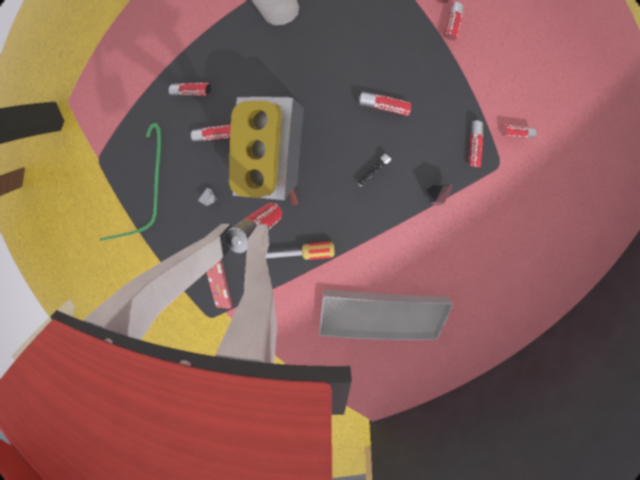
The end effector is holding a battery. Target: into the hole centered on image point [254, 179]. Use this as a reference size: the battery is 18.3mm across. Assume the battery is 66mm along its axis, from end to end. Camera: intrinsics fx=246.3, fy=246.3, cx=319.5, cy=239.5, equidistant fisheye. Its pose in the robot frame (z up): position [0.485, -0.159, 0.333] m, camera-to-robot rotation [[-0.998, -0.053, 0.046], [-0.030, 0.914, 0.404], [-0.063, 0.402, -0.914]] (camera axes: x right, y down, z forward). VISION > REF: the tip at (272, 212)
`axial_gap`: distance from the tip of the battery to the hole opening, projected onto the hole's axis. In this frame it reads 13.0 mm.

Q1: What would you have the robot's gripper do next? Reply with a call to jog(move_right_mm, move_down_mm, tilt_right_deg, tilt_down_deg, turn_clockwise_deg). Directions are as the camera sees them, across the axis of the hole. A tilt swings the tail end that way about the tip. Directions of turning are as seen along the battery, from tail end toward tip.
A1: jog(-19.6, -28.6, 9, 0, 0)

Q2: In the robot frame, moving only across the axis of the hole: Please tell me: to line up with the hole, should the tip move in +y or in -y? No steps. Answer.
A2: -y

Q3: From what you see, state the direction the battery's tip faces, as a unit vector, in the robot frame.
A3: [-0.15, 0.00, -0.99]

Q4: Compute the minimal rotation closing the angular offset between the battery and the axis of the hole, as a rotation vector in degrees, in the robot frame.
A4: [0, -9, 0]

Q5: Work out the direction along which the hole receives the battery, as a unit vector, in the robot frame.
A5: [0.00, 0.00, -1.00]

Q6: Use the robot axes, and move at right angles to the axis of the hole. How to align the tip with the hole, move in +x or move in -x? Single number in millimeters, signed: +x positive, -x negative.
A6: 20.5
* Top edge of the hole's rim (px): (253, 169)
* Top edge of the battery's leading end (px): (272, 202)
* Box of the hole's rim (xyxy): [244, 169, 263, 189]
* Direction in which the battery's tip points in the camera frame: [0.21, -0.39, 0.90]
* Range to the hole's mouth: 23.5 cm
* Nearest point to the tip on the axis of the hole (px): (249, 181)
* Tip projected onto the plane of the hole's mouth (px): (275, 208)
